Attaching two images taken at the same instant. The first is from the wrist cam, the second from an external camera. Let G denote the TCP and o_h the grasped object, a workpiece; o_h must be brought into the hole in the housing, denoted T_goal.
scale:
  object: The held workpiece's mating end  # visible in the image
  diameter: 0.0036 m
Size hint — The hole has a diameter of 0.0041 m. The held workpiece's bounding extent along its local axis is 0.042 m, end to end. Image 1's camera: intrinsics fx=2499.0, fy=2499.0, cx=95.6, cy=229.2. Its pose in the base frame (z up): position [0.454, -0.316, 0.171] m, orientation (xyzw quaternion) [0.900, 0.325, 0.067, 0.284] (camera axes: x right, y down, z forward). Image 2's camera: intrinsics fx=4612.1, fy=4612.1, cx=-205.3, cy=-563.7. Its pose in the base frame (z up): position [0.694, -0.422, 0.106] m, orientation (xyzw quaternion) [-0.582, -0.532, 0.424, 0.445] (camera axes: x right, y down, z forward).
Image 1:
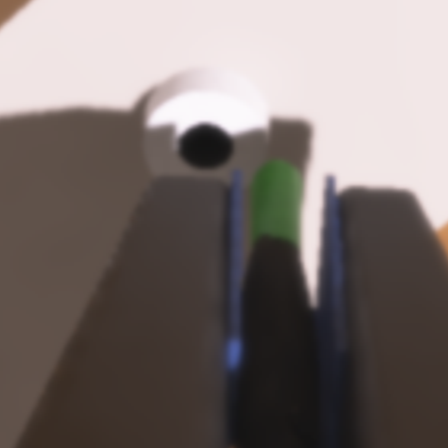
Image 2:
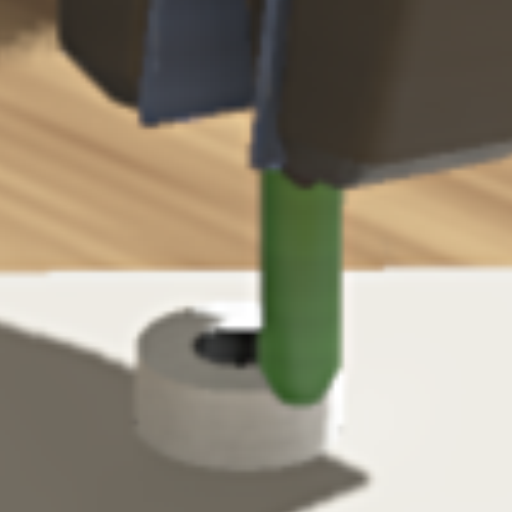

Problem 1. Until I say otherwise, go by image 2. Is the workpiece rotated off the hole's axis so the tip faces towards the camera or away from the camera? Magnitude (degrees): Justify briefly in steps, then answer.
If it were straight, the workpiece would be seen about 64° from end-on
It's seen about 64° from end-on
Its rear end leans 64 - 64 = 0°
Answer: 0°
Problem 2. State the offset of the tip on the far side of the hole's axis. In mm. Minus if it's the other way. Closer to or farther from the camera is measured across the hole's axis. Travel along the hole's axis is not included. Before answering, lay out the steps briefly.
Image 2: tip at (300, 395), hole at (238, 346)
Image 1: tip at (277, 172), hole at (205, 146)
Let g be the gap along the axis, d the offset away from image 2's camera, and s the offset to the right in image 2
s ≈ 2.6 mm
In image 2 it looks -2.0 mm out along the axis: 0.9 g + 0.43 d = -2.0
In image 1 it looks 1.6 mm out along the axis: 0.53 g - 0.63 d - 0.57 s = 1.6
Solving: g = 0.1 mm, d = -4.8 mm
Answer: -4.8
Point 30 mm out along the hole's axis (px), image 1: (192, 402)
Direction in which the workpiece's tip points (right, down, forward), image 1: [0.06, -0.55, 0.83]
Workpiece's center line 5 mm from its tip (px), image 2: (300, 285)
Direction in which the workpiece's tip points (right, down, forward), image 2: [0.02, 0.97, 0.25]
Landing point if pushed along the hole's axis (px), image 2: (300, 398)
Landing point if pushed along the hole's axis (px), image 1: (277, 171)
